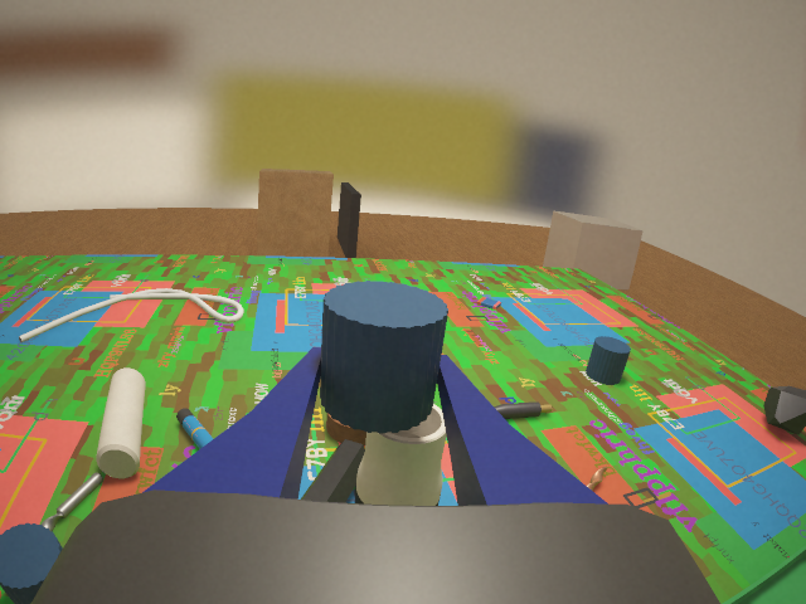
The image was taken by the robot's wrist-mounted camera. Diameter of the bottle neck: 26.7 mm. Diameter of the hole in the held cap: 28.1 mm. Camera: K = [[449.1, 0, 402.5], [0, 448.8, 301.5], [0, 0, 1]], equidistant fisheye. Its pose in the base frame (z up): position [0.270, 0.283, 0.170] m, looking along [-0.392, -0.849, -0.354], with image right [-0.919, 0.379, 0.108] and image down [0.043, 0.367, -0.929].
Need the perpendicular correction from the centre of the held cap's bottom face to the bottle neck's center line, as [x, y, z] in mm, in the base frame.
[-14.3, -5.6, 0.0]
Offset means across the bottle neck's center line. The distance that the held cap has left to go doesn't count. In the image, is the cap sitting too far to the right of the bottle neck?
No
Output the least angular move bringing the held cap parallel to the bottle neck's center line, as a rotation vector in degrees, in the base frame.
[0, 0, 0]
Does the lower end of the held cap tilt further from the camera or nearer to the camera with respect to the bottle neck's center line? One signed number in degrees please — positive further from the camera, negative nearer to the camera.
0
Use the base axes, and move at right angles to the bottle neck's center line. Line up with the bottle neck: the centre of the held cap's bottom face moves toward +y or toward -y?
-y
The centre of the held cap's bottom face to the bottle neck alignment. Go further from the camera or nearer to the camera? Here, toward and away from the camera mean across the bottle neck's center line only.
Further
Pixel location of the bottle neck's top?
(408, 417)
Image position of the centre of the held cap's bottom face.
(376, 399)
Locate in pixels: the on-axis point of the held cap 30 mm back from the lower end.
(386, 303)
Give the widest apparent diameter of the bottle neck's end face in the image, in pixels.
78 px
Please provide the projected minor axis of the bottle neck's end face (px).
44 px
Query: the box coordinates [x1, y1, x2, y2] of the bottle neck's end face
[369, 396, 447, 441]
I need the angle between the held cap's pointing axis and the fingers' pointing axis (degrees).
89°
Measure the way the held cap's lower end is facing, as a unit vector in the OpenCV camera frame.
[-0.11, 0.93, 0.35]
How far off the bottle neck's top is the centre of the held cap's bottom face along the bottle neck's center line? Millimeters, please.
13.1 mm
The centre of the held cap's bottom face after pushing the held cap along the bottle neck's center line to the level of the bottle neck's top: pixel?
(373, 434)
